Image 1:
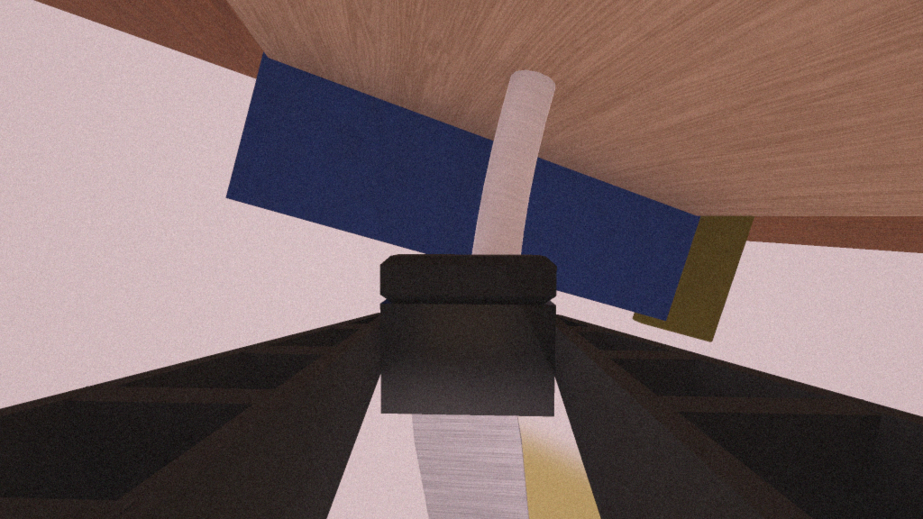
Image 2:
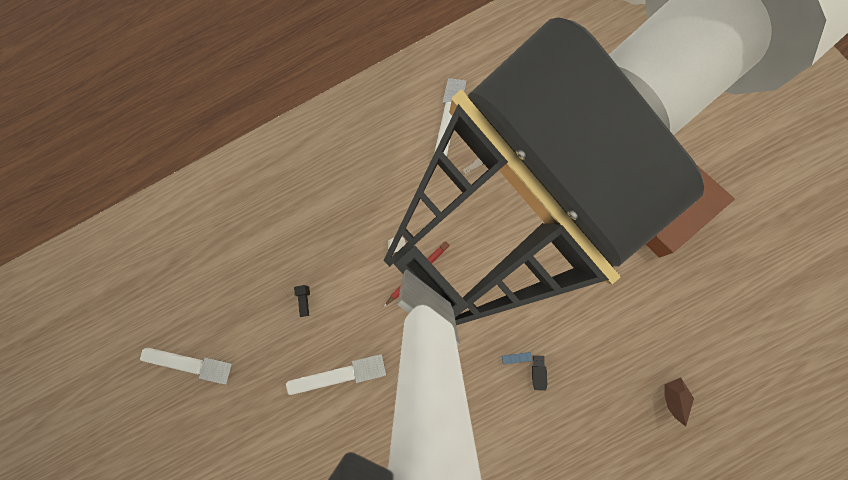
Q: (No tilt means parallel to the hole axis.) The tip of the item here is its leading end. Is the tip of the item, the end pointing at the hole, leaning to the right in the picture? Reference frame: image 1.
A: No
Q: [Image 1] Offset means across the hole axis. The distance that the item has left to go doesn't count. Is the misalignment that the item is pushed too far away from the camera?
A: Yes
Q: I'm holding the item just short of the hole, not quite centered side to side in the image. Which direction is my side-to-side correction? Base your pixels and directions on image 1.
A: Rightward.
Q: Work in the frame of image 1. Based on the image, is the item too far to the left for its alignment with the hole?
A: Yes
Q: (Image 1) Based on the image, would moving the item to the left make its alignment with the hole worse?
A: Yes
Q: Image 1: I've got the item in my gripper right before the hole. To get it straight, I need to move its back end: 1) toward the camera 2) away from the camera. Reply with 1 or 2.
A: 1
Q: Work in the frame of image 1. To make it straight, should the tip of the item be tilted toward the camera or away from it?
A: The tip should be tilted 12.7° away from the camera.
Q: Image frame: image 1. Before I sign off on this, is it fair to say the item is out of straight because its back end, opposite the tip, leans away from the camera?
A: Yes
